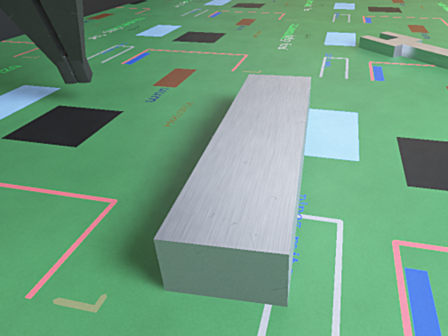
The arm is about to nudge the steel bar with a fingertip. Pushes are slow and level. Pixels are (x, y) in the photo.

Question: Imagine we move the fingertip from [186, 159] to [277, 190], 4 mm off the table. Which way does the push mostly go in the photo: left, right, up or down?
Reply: right

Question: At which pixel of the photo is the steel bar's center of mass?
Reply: [261, 149]

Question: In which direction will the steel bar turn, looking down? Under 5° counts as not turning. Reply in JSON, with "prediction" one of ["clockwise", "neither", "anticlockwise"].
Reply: {"prediction": "anticlockwise"}
